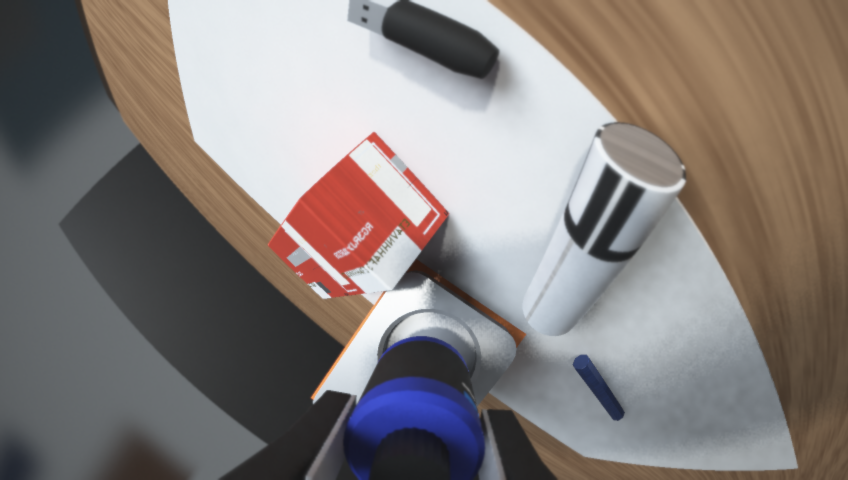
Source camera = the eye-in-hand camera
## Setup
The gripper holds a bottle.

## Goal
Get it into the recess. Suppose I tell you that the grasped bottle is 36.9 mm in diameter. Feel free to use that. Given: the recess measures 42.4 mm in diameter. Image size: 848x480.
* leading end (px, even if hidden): (422, 378)
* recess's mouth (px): (428, 359)
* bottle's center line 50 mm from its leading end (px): (413, 448)
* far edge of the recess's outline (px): (418, 401)
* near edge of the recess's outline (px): (439, 314)
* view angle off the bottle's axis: 23°
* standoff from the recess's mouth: 18 mm
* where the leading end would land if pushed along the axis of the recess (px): (425, 364)
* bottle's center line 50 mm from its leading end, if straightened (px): (405, 442)
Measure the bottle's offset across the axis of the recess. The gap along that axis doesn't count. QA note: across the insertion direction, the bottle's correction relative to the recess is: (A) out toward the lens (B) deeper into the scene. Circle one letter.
A
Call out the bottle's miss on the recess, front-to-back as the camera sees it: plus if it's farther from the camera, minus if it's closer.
+3 mm
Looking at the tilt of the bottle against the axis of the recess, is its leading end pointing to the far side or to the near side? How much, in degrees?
near side, 1°
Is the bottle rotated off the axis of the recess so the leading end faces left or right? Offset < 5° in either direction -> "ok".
ok
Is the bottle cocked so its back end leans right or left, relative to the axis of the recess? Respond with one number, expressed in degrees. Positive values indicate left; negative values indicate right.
-3
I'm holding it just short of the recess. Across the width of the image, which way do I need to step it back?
To the right.
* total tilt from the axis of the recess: 3°
